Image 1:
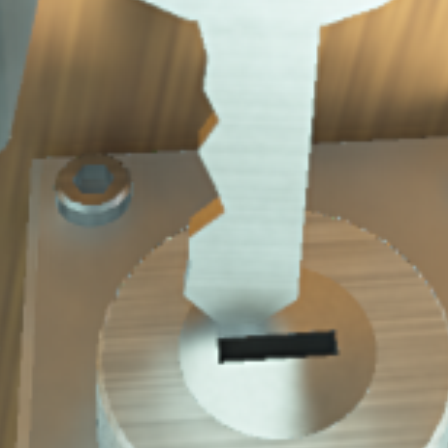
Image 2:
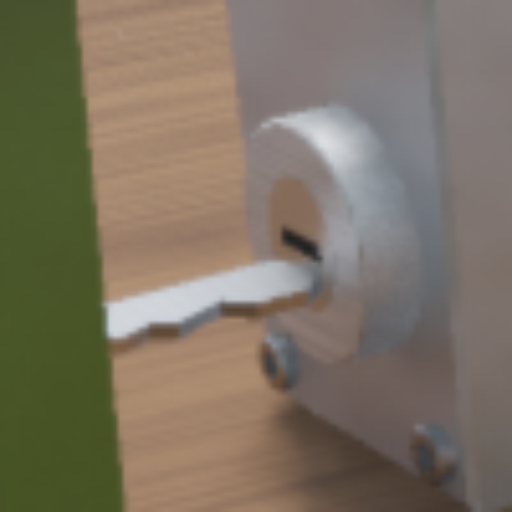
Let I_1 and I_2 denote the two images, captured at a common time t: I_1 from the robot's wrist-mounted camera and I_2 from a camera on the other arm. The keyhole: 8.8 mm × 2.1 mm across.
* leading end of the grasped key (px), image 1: (237, 314)
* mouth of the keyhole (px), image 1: (277, 347)
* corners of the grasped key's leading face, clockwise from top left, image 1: (221, 303), (255, 304), (254, 326), (220, 325)
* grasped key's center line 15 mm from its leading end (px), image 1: (246, 165)
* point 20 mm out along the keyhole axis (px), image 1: (288, 142)
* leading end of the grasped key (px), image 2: (315, 276)
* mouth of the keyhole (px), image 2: (301, 244)
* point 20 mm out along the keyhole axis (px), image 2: (126, 292)
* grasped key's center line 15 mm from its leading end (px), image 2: (183, 312)
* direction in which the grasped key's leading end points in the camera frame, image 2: [0.86, -0.26, 0.44]
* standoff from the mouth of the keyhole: 0.0 cm
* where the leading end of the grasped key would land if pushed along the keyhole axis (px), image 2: (316, 276)
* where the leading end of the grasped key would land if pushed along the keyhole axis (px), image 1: (237, 316)
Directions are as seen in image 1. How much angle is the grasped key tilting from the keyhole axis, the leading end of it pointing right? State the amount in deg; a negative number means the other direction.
-0.9
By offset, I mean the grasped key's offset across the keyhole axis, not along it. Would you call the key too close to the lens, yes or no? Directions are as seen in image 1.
No
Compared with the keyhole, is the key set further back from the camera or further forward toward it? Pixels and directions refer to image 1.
Further back
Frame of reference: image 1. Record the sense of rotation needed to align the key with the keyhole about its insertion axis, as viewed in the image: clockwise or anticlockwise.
anticlockwise
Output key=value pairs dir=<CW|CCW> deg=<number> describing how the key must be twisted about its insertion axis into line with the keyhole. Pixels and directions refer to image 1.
dir=CCW deg=6.1
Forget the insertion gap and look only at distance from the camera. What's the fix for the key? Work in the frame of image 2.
Move it away from the camera.
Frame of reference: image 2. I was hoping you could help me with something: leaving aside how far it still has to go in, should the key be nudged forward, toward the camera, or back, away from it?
back
